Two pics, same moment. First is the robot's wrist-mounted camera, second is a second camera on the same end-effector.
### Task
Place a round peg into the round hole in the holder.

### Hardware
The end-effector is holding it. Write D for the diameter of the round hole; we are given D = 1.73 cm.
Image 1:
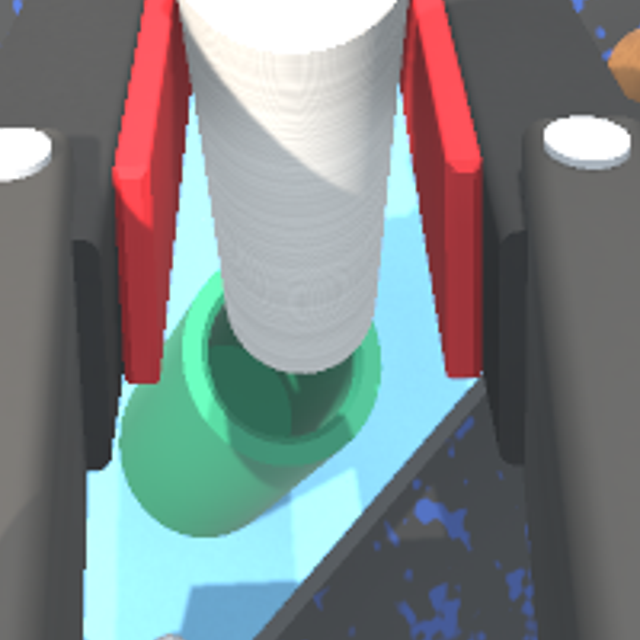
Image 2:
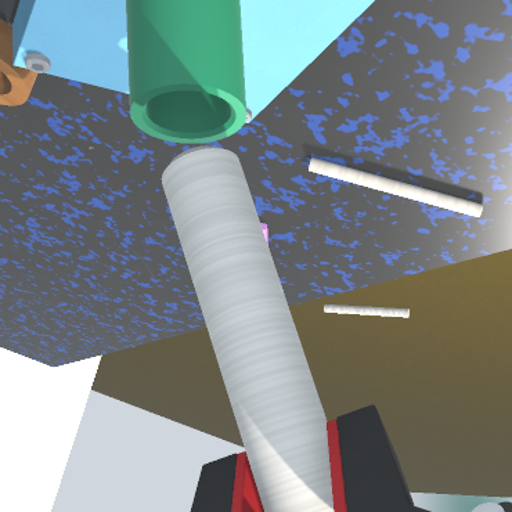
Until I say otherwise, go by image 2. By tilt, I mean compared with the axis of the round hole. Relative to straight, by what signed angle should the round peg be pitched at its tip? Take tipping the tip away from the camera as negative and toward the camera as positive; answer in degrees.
+6°
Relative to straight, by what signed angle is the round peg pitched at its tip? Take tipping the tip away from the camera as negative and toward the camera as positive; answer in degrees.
-6°
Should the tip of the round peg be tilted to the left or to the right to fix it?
The tip should be tilted to the right.
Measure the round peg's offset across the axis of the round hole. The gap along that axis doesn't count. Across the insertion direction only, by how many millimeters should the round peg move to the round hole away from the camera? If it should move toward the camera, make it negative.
-3.3 mm
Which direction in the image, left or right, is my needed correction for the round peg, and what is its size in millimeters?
Left, 1.4 mm
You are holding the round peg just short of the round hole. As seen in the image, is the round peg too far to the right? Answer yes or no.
Yes
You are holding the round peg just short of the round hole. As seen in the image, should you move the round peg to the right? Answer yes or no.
No
